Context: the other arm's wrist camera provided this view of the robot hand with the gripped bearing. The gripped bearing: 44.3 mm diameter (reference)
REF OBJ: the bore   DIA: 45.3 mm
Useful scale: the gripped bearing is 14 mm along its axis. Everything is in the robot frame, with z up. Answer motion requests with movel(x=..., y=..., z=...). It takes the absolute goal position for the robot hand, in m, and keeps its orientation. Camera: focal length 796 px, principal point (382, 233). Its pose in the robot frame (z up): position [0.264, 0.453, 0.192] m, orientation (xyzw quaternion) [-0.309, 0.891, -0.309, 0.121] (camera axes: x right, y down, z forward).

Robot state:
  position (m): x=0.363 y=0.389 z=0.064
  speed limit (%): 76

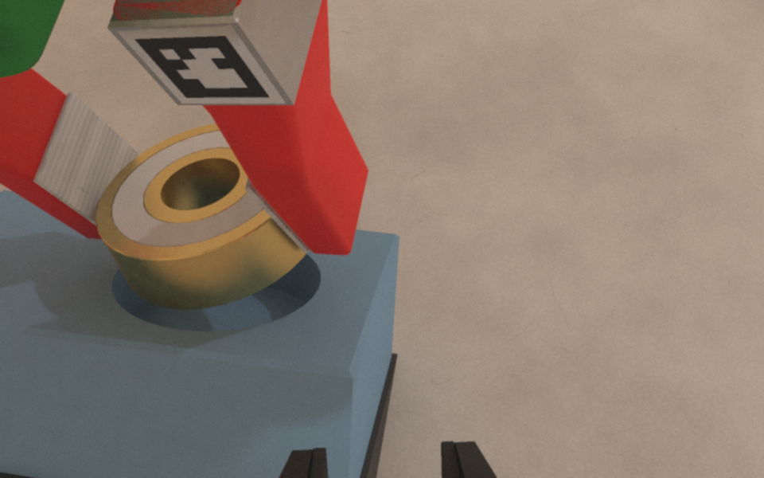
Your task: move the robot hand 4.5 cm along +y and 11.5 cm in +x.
movel(x=0.478, y=0.434, z=0.064)
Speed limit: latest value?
76%
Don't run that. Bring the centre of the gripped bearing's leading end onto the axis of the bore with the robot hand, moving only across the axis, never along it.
movel(x=0.364, y=0.390, z=0.064)
